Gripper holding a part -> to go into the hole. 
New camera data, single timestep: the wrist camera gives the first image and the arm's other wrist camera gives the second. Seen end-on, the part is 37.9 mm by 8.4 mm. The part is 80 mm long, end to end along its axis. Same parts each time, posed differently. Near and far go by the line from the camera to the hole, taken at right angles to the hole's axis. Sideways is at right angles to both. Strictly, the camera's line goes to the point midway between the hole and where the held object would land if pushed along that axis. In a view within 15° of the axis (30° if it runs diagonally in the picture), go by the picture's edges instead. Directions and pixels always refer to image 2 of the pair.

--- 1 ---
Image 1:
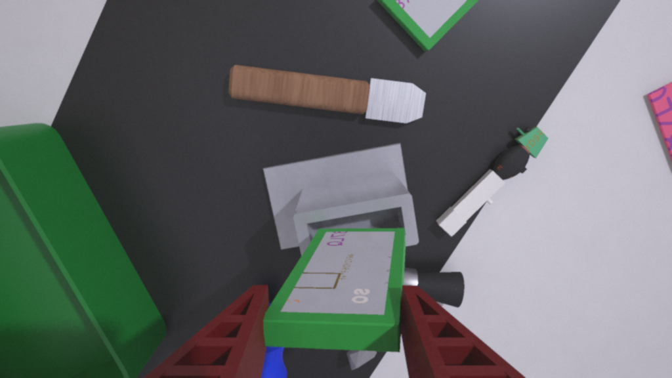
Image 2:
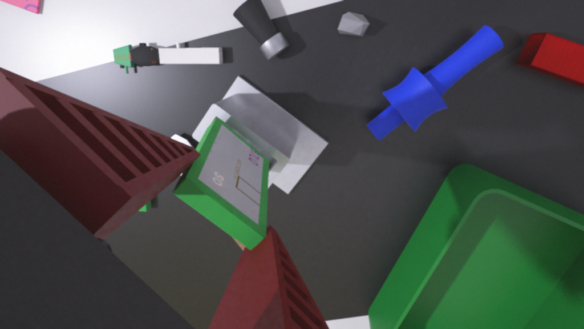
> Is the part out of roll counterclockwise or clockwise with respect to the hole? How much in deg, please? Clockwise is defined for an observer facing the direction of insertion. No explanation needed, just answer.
7° clockwise

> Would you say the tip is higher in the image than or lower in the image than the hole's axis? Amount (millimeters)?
3 mm higher

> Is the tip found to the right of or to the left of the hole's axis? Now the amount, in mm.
0 mm

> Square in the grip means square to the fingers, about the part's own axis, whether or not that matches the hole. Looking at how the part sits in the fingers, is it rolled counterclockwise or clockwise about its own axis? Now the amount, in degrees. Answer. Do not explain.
4° counterclockwise

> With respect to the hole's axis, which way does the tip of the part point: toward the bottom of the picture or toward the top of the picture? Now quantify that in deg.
6° up

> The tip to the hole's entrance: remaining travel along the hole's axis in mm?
4 mm

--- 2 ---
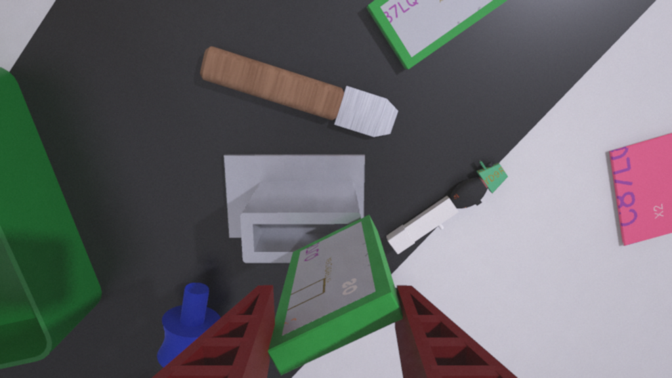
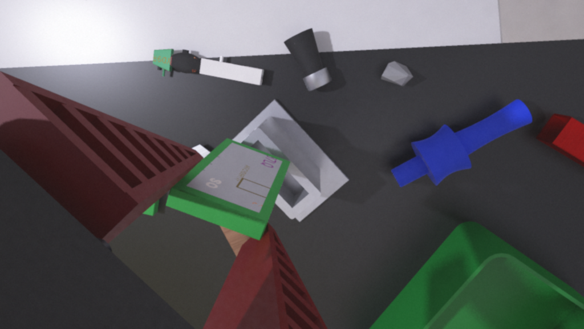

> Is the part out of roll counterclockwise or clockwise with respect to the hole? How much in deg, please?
27° counterclockwise

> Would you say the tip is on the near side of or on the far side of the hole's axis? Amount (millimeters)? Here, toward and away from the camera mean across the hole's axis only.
5 mm to the near side

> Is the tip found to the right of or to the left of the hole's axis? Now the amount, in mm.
14 mm left

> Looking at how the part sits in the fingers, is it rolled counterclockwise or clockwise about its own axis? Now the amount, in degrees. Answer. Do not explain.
27° counterclockwise

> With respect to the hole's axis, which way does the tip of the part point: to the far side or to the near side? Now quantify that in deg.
4° to the near side

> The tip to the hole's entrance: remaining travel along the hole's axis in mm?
3 mm

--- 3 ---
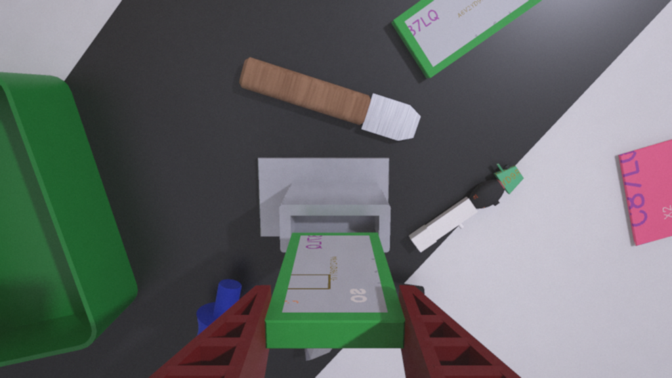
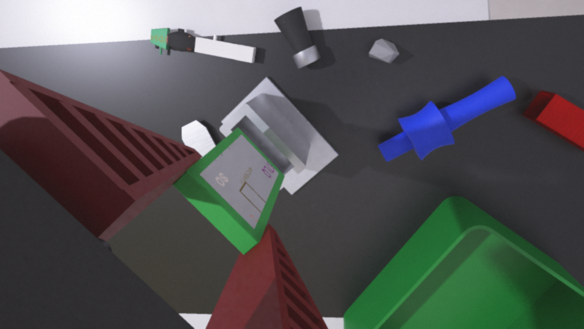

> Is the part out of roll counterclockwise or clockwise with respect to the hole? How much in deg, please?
0°

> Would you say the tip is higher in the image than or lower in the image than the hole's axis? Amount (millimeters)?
0 mm

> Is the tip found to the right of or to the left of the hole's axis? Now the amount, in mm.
0 mm

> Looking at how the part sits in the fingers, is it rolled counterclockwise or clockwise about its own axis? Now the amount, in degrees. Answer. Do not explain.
0°

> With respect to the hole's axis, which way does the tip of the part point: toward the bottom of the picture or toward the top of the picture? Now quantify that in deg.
0°

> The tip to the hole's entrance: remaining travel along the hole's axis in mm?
19 mm

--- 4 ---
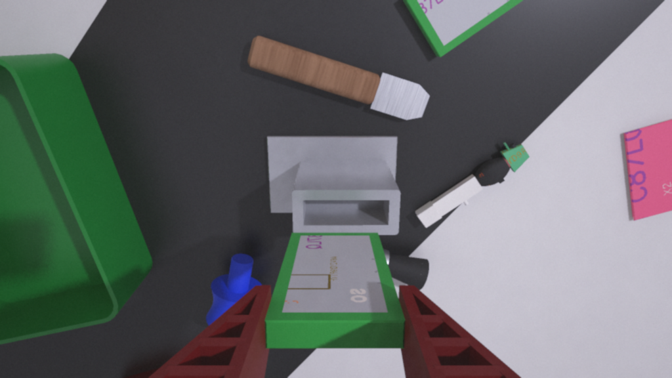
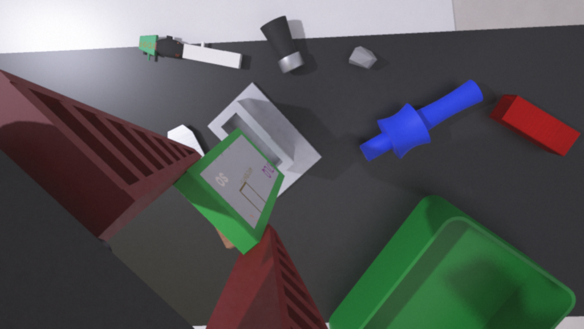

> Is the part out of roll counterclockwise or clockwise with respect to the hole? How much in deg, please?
0°

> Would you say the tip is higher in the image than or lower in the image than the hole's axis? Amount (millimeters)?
2 mm lower

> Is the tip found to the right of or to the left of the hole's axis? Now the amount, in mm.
6 mm right

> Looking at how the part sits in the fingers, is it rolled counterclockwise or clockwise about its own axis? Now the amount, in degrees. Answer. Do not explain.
0°

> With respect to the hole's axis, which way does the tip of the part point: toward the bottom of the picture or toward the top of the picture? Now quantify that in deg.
5° up

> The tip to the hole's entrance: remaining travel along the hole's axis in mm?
27 mm

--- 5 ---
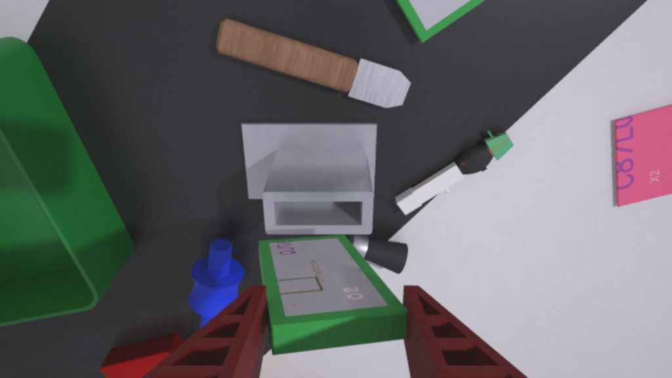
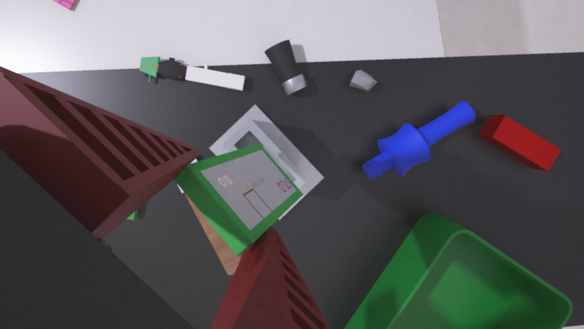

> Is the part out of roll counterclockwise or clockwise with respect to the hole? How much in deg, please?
1° clockwise

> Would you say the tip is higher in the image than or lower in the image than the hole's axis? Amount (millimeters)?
3 mm lower

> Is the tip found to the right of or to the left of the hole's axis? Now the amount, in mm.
6 mm right

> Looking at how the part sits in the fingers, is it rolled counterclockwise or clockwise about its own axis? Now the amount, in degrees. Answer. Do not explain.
1° counterclockwise

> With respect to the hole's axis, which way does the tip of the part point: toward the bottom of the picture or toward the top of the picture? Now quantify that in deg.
3° up

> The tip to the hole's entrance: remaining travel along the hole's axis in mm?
26 mm

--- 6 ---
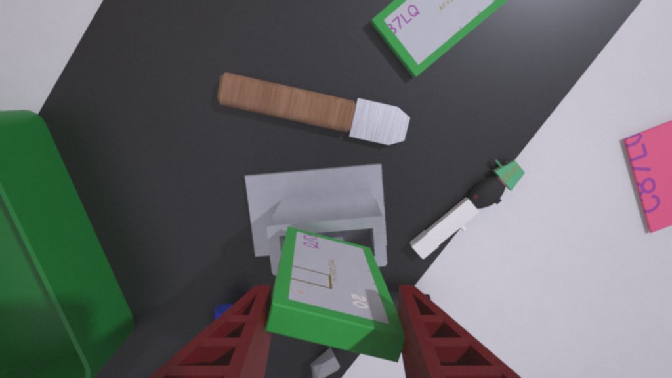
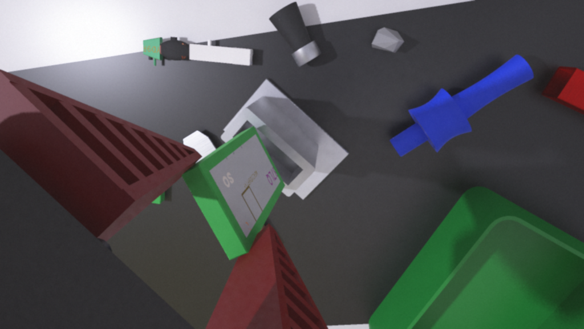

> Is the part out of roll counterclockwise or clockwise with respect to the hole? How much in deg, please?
21° clockwise

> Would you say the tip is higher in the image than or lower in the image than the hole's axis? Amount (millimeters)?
2 mm lower

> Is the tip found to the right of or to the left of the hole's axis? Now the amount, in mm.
2 mm left

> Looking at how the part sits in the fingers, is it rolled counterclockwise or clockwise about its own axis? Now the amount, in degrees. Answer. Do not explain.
16° clockwise

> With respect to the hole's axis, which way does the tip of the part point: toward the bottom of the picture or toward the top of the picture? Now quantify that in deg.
1° down

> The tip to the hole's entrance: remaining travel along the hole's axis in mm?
6 mm
